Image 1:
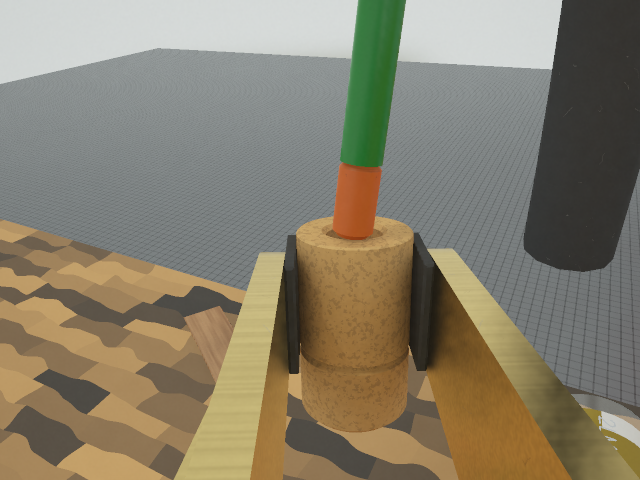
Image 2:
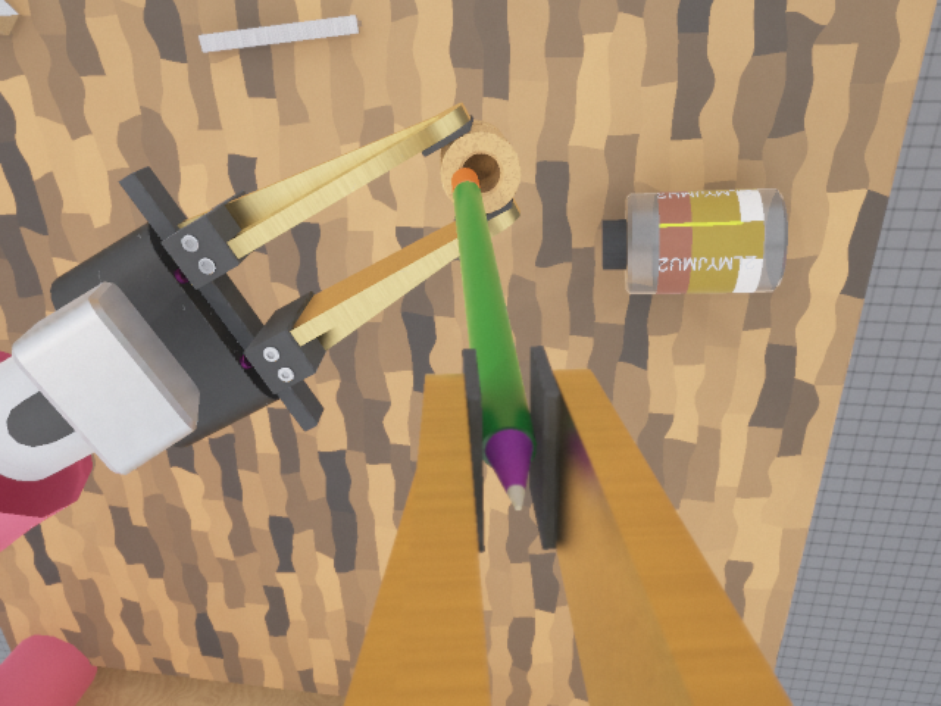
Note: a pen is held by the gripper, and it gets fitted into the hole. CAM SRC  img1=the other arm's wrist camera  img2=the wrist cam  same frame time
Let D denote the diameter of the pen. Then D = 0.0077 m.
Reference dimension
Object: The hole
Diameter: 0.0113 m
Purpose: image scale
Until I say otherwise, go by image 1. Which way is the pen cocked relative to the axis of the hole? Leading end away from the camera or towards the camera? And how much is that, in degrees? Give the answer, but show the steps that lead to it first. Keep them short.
If it were straight, the pen would be seen about 73° from end-on
It's seen about 71° from end-on
Its back end leans 73 - 71 = 2° towards the camera, so its leading end points away from the camera
Final answer: away, 2°
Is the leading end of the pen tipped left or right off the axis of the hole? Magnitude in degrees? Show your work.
Leading end at [351, 234]
30 mm back along its center line: [373, 67]
If it were straight, that would be at [352, 66]
The difference has a component of 21.2 px right
At about 5.94 px/mm, that's 21.2 / 5.94 = 3.6 mm
Its back end leans asin(3.6 / 30) = 7° that way, so its leading end points left
Final answer: left, 7°
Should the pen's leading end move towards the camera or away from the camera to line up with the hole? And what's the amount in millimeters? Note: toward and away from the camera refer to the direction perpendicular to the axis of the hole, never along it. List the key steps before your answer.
Leading end at [351, 234], hole at [354, 229]
Gap along the axis ≈ 0.5 mm
Pushed straight in, it lands at [351, 237]
Its miss has a component of 7.6 px towards the camera
Scale that way ≈ 1.52 px/mm
Offset = 7.6 / 1.52 = 5.0 mm
Final answer: away, 5.0 mm
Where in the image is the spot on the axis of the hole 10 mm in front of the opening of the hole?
[354, 179]
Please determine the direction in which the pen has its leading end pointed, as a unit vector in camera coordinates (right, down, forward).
[-0.10, 0.93, 0.35]
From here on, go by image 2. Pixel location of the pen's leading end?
[464, 180]
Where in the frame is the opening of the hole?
[481, 173]
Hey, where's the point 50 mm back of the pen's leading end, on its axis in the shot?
[475, 243]
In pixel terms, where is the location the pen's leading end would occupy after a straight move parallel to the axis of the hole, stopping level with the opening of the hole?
[464, 180]
